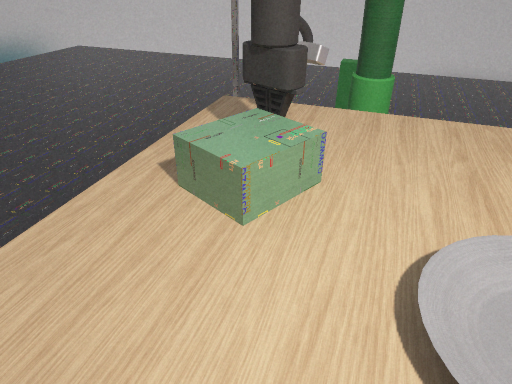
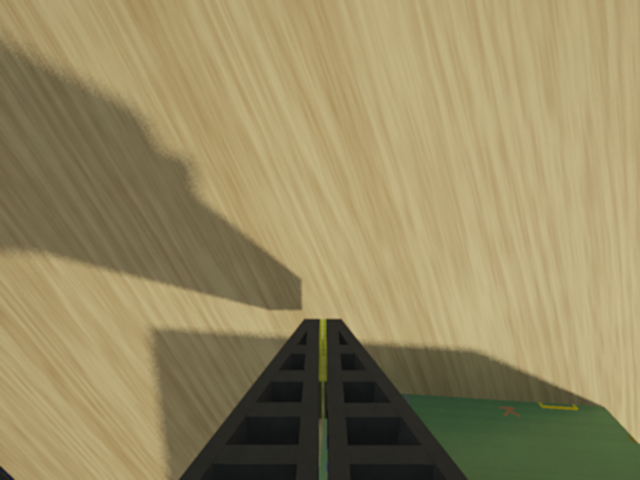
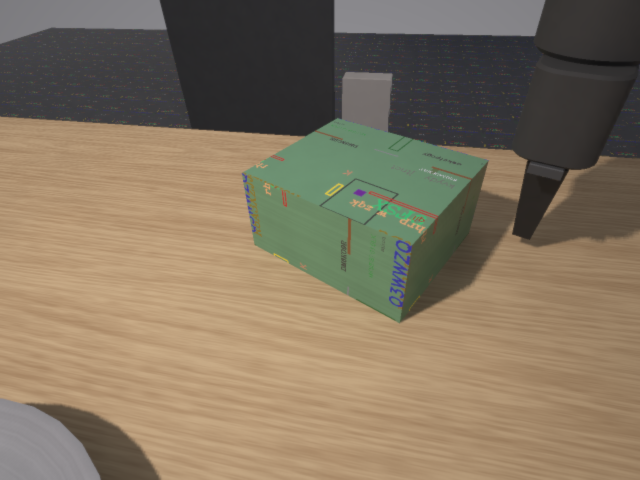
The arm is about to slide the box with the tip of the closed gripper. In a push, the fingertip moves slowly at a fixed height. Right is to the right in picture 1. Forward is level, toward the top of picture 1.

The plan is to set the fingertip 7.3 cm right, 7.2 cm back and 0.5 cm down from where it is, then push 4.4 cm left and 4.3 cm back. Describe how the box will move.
It slides, and turns clockwise by about 10° (seen from above).
